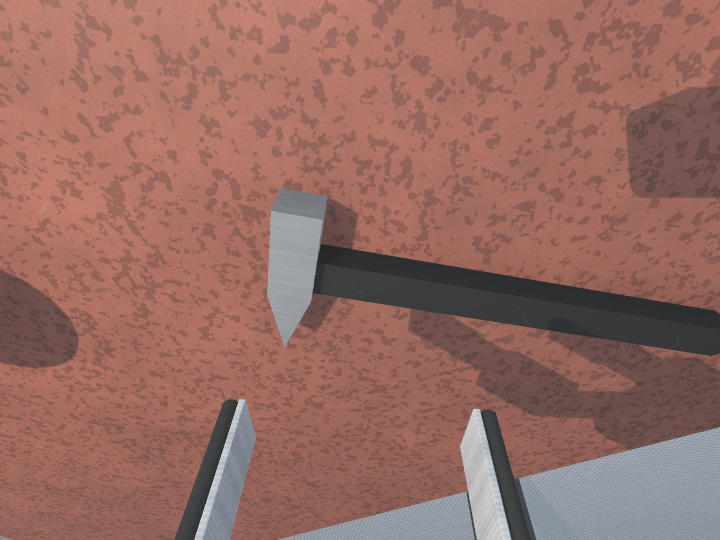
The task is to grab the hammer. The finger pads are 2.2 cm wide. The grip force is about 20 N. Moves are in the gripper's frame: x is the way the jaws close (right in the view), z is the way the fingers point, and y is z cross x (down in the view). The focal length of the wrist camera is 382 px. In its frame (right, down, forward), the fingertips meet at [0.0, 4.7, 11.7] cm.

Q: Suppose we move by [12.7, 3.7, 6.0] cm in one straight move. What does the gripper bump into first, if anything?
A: Nothing

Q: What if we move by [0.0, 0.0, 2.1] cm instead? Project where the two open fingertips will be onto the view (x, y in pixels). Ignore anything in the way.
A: [266, 363] and [454, 370]

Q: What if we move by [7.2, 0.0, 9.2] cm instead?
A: [443, 254] and [576, 259]

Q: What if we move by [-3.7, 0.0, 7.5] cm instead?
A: [214, 267] and [356, 273]

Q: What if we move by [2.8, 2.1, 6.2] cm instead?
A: [350, 325] and [491, 331]
